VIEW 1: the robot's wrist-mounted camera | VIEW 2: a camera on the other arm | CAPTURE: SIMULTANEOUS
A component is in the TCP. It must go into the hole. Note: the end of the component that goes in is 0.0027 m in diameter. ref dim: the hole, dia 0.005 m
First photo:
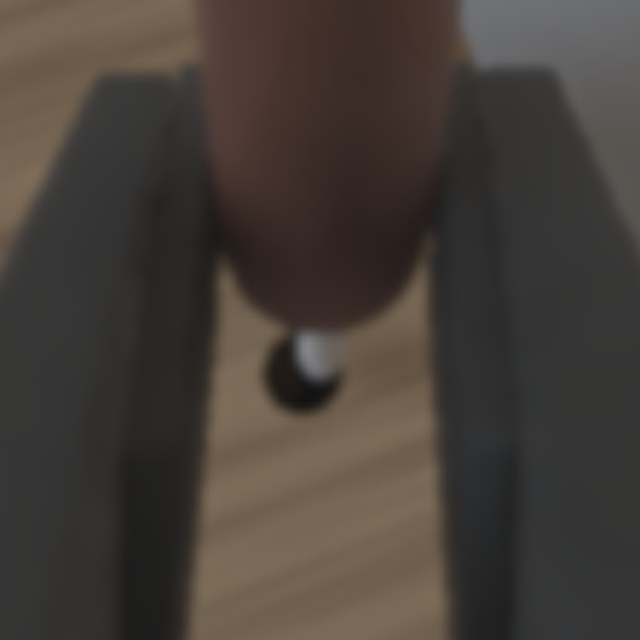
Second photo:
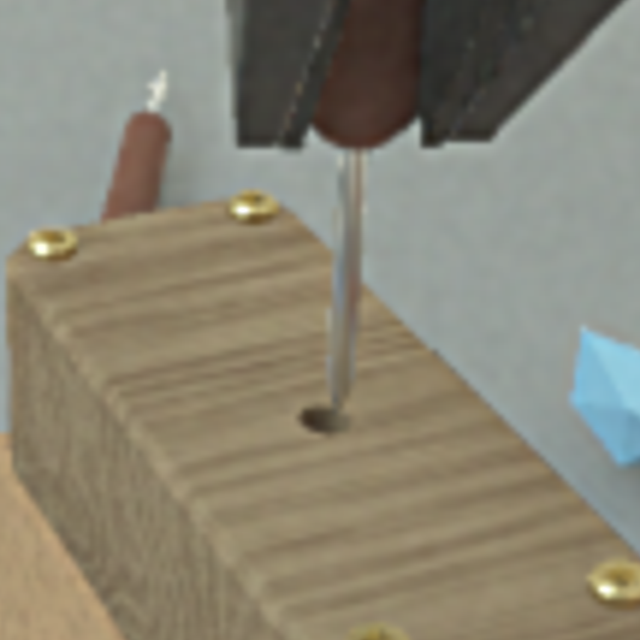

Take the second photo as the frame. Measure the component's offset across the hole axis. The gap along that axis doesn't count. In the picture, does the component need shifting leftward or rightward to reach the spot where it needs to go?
It needs shifting leftward.
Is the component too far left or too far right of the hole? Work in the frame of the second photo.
right
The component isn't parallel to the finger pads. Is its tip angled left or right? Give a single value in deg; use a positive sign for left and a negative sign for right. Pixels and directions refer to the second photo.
0
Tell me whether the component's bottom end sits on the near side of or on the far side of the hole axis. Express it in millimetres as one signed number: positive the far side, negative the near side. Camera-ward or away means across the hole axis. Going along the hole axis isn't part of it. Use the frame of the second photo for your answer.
0.2
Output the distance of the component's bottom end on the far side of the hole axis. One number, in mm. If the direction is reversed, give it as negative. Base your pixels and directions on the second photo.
0.2
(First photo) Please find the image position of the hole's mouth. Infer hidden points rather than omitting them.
(304, 371)
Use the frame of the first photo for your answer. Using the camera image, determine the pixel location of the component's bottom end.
(323, 369)
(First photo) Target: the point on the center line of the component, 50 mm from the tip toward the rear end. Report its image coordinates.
(327, 109)
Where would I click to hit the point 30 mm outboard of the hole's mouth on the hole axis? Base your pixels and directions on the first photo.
(305, 238)
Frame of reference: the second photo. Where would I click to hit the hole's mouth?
(326, 418)
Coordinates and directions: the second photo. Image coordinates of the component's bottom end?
(338, 413)
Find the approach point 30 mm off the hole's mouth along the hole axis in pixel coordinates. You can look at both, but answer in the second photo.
(345, 131)
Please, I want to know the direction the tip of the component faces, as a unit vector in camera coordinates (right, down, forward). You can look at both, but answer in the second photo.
[-0.02, 0.82, 0.58]
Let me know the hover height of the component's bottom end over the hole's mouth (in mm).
0.5 mm
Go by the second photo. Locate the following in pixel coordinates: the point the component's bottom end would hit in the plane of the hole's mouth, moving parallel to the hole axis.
(337, 418)
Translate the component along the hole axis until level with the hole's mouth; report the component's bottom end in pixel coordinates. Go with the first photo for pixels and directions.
(323, 371)
